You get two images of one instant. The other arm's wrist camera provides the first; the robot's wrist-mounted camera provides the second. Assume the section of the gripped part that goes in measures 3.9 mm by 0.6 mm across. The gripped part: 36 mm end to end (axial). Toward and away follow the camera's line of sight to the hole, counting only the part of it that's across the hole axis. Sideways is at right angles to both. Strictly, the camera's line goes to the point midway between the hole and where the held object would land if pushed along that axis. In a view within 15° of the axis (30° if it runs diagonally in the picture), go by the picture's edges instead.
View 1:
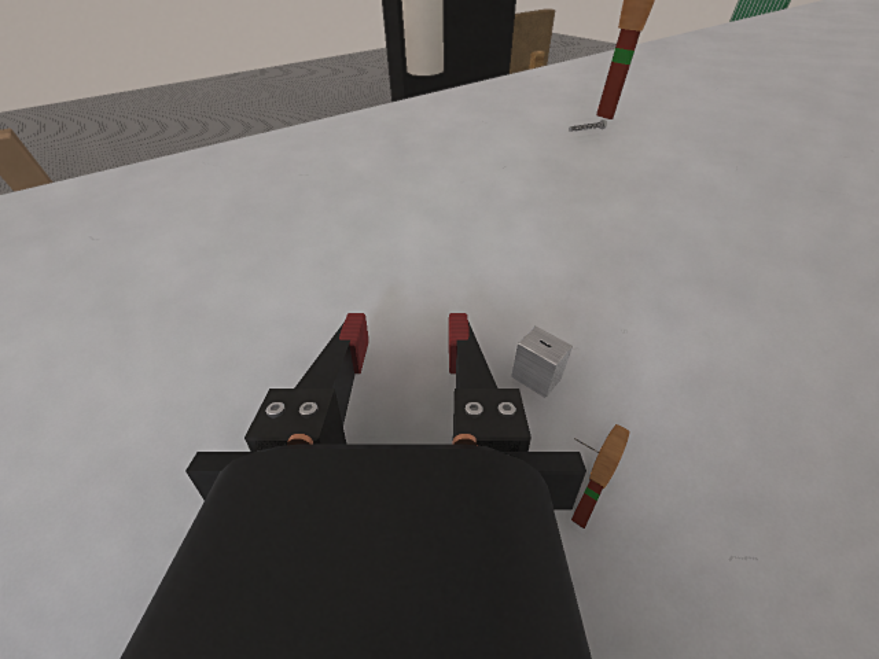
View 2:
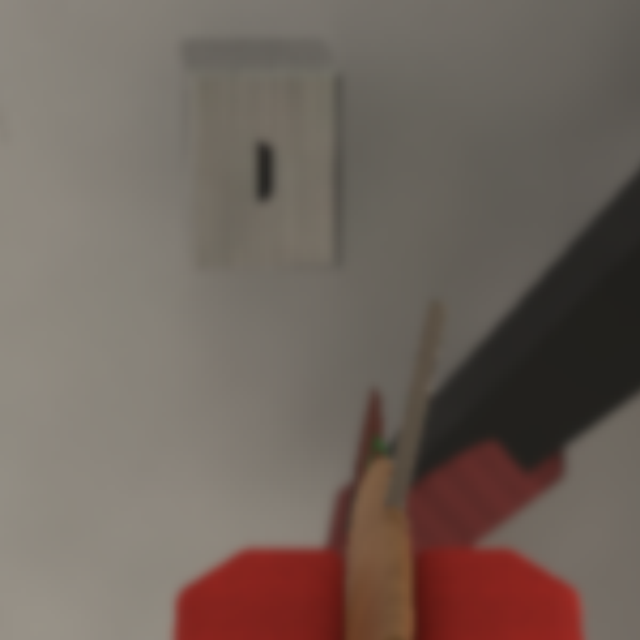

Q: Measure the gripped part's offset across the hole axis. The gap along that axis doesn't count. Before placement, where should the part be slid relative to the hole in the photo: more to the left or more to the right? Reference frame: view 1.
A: It should be slid more to the right.
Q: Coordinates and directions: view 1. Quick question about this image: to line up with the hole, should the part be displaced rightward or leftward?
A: It should be displaced rightward.
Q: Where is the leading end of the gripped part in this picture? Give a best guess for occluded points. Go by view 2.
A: (368, 425)
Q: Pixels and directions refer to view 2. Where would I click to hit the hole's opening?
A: (265, 172)
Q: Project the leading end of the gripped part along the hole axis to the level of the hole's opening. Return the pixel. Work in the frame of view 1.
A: (542, 346)
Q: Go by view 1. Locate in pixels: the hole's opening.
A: (545, 343)
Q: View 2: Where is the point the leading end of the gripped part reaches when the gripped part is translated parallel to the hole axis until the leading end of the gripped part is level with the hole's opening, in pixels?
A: (284, 174)
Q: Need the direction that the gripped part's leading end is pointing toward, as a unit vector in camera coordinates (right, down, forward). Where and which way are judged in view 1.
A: [-0.04, 0.73, 0.69]
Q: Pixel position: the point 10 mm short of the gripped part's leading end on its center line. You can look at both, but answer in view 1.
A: (622, 56)
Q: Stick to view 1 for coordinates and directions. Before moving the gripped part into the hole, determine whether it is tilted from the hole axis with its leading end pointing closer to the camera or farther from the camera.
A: Closer
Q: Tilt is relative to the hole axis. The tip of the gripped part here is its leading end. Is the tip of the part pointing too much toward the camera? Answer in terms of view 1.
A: Yes
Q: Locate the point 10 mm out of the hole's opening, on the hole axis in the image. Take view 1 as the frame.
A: (551, 322)
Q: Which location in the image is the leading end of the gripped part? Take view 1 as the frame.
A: (603, 117)
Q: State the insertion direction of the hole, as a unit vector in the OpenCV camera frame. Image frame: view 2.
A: [-0.08, -0.30, 0.95]
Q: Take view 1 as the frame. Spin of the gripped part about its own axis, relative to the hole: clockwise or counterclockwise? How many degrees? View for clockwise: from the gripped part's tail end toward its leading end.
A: 12° clockwise
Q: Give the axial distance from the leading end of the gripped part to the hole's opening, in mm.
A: 69
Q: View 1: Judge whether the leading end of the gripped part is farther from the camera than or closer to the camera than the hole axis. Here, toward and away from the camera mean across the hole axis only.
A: Closer
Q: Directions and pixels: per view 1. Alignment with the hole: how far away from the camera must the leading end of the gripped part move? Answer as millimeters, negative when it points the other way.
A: 1
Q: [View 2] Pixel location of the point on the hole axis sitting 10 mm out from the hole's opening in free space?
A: (272, 197)
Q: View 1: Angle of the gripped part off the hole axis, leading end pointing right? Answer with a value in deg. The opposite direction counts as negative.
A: -2
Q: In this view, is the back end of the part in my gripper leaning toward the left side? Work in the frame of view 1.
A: No
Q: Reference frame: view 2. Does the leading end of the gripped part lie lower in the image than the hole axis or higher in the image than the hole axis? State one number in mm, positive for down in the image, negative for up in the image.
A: 0
